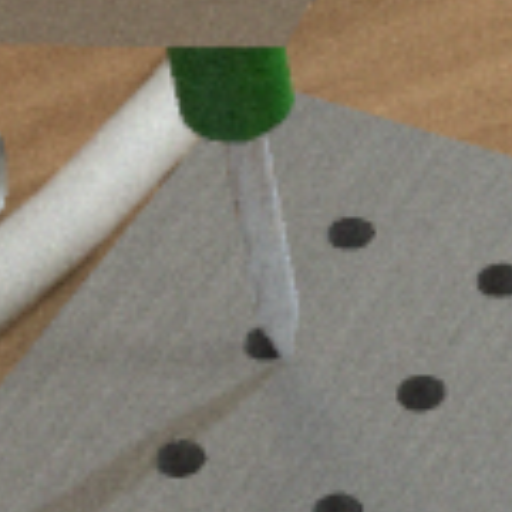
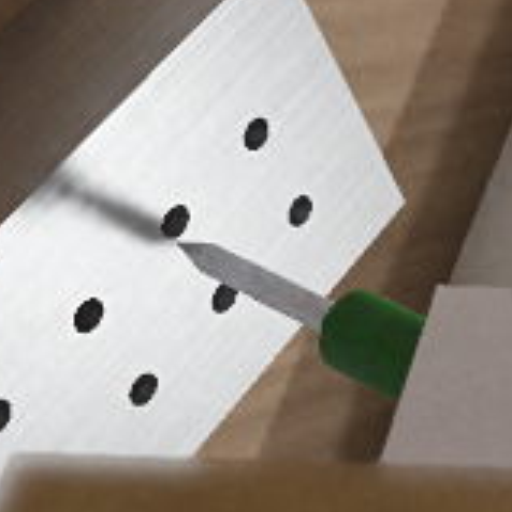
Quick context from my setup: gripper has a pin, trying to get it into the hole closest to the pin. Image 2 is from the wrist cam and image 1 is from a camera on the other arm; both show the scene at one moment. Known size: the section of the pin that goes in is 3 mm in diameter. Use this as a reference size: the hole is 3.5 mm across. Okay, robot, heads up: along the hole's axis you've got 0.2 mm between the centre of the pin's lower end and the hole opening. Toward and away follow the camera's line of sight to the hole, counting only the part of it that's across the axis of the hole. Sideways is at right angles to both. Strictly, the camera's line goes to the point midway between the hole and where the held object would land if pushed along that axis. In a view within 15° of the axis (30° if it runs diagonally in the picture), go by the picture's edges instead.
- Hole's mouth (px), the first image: (267,342)
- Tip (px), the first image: (286,359)
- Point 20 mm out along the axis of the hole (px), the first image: (236,131)
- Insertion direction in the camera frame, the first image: [0.03, 0.68, 0.73]
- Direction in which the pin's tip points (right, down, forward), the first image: [0.06, 0.67, 0.74]
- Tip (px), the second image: (178,243)
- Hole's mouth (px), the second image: (175,221)
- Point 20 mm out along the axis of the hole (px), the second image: (321,289)
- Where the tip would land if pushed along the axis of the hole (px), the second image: (177,242)
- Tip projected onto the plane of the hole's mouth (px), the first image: (286,360)
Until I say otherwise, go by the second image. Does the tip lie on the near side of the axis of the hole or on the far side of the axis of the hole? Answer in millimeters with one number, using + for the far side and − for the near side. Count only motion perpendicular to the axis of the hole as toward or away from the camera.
1.5
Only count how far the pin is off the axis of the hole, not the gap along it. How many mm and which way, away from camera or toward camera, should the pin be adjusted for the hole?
1.5 mm toward the camera.
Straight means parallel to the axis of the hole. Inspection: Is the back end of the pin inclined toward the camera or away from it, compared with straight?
The back end is inclined 2° toward the camera.
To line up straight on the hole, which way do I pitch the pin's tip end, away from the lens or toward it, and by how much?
Toward the lens, 2°
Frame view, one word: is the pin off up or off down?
down
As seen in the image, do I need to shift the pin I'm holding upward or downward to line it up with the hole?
upward
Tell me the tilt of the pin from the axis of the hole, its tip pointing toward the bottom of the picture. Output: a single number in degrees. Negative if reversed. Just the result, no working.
-1
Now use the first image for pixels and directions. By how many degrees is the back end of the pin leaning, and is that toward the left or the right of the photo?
2°, toward the left.
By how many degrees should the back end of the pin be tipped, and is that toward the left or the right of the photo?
2°, toward the right.
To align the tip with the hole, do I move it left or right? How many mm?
1.1 mm left
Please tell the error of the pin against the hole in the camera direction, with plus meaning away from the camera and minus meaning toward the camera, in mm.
-2.0 mm
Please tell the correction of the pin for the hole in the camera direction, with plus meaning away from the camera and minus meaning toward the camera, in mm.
+2.0 mm
